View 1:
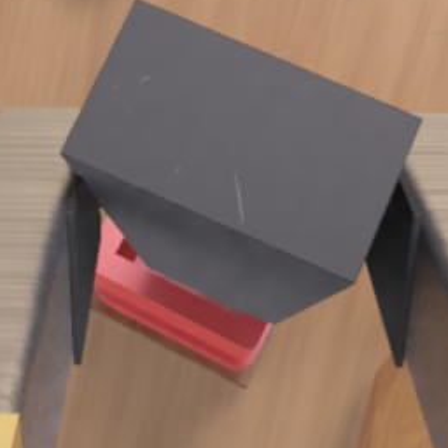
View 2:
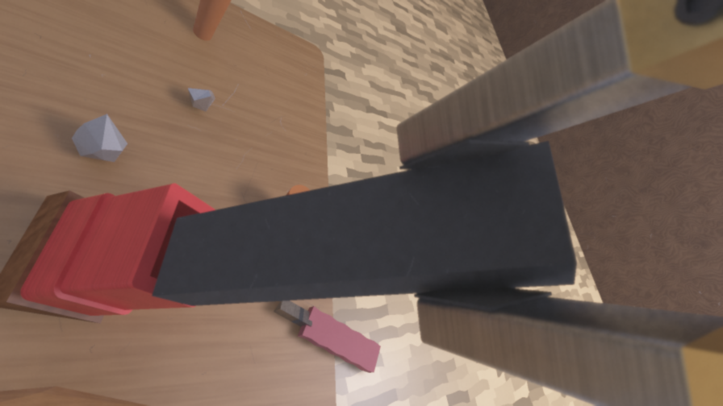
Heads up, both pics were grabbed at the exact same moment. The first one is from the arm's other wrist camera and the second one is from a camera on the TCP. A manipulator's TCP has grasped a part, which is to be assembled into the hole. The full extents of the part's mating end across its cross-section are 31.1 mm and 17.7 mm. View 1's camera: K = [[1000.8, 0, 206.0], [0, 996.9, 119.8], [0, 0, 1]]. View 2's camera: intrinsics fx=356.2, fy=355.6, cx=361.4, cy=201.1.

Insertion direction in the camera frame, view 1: [-0.01, 0.29, 0.96]
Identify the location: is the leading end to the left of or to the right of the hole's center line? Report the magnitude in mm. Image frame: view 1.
Right, 6.7 mm
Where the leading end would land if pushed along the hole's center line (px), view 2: (178, 262)
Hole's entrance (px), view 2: (184, 245)
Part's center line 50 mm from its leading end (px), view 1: (229, 235)
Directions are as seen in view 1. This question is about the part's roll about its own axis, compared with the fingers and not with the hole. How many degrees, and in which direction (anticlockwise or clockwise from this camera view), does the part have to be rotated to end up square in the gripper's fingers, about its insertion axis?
24°, anticlockwise
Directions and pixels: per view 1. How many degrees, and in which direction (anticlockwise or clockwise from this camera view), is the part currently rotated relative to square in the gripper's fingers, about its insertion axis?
24°, clockwise
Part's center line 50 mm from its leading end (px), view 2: (285, 248)
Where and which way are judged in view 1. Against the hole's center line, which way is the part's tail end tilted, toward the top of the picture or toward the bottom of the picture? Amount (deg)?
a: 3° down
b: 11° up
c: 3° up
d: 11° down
a
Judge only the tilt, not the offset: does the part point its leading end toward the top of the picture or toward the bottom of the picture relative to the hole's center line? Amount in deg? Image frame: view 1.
Up, 3°
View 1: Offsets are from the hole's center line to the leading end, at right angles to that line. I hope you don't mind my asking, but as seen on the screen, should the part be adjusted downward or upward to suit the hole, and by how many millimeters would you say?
Upward, 3.4 mm
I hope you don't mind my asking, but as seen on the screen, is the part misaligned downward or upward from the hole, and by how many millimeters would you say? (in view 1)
Downward, 3.4 mm
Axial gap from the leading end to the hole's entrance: 3.1 mm
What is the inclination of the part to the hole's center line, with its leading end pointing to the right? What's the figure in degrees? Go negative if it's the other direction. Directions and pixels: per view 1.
1
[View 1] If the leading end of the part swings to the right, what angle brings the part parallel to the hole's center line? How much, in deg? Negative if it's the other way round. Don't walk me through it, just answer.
-1
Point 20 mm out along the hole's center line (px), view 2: (222, 240)
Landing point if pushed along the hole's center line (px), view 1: (226, 263)
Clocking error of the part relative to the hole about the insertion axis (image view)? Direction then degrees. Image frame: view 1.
CCW 3 deg
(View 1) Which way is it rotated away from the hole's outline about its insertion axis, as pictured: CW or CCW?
CCW
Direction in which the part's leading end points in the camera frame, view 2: [-0.90, 0.16, 0.41]
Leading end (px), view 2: (184, 261)
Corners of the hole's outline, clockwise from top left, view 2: (178, 199), (212, 220), (189, 291), (149, 276)
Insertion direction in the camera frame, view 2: [-0.92, 0.14, 0.36]
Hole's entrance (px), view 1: (197, 248)
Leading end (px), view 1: (226, 261)
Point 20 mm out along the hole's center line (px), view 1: (197, 233)
